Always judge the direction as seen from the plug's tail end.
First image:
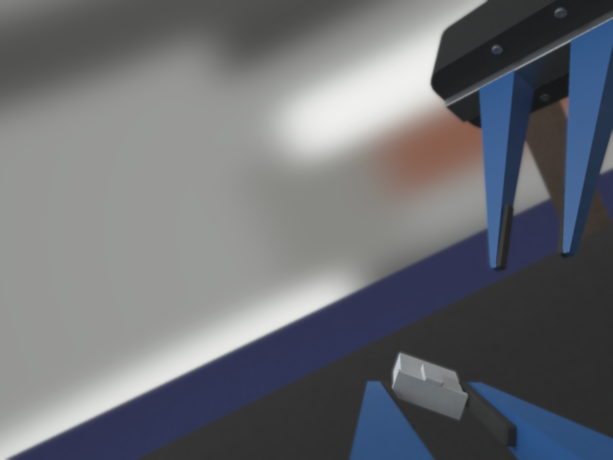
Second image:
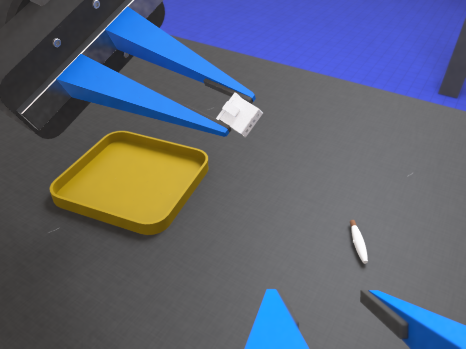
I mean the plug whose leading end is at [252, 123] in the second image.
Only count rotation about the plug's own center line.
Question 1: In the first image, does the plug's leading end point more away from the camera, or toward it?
away

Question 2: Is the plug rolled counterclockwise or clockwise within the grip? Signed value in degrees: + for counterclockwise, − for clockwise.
-17

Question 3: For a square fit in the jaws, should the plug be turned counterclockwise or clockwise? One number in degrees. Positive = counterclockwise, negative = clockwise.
17
